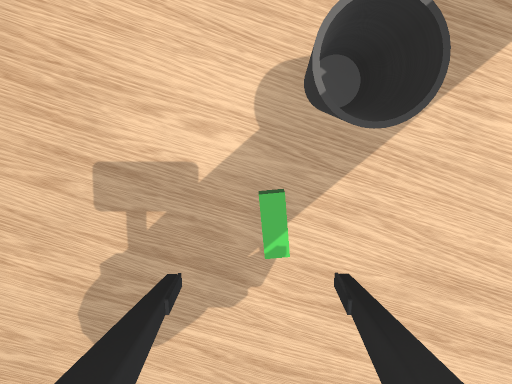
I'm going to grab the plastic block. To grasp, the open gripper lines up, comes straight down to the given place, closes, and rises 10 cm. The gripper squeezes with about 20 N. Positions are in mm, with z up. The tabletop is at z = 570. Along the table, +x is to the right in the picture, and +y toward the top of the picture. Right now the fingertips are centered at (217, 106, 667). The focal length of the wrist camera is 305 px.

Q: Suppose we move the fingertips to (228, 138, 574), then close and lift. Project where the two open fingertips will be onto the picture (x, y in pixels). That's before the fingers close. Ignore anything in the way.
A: (220, 186) and (321, 185)

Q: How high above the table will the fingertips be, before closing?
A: 4 mm

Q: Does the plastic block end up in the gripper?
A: No.

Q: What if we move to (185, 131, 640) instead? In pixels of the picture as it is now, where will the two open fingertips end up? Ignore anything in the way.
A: (137, 218) and (272, 218)

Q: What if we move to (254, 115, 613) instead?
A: (251, 229) and (368, 228)

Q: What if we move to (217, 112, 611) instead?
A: (200, 233) and (315, 232)

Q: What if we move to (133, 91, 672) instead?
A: (23, 310) and (176, 309)
